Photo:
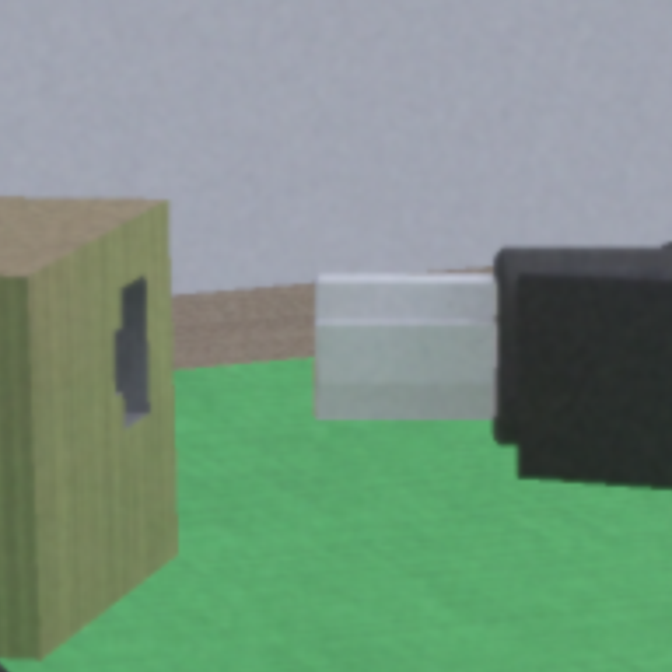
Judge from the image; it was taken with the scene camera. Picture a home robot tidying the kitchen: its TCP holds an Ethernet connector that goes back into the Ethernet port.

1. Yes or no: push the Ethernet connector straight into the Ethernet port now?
No. Swing the Ethernet connector's back end 15.4° toward the camera, pivoting on its tip. Roll it 5.0° counterclockwise, as seen from its back end. Move the Ethernet connector 0.9 mm down in the image and 3.2 mm toward the camera. Then push it straight in.
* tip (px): (314, 346)
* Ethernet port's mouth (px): (135, 351)
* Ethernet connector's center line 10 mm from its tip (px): (434, 346)
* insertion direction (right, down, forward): [-0.92, -0.05, 0.39]
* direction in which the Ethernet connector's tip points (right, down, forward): [-0.99, -0.01, 0.13]
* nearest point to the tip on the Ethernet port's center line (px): (303, 356)
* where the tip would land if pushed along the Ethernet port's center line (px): (147, 341)
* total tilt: 15.4°
